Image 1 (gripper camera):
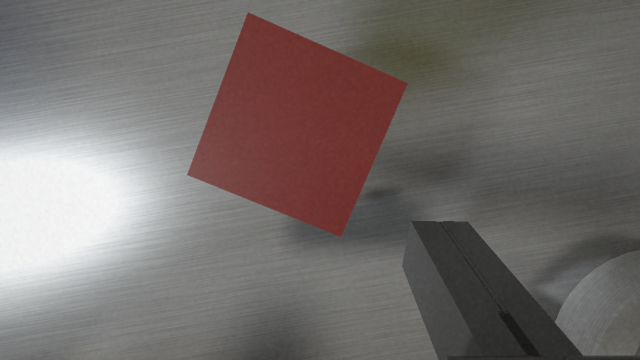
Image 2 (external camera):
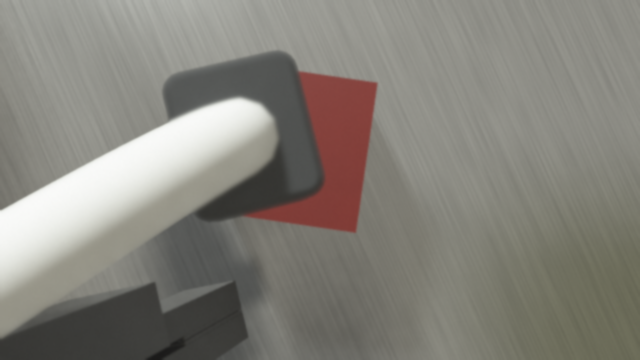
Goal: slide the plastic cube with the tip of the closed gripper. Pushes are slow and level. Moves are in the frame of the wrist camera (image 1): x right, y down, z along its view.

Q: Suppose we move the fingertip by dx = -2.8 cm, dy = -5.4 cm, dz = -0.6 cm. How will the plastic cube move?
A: It slides, and turns counterclockwise by about 20° (seen from above).

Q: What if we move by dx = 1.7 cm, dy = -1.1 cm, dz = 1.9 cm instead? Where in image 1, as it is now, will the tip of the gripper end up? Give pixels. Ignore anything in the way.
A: [452, 212]

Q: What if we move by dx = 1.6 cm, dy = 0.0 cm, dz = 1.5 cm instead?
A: [453, 236]

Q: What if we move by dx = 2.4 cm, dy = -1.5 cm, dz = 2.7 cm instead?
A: [458, 202]

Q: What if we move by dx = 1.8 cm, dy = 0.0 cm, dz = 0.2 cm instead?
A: [474, 243]

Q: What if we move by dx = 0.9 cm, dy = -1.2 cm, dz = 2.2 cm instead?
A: [434, 209]

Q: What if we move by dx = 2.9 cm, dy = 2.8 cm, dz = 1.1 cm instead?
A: [486, 299]
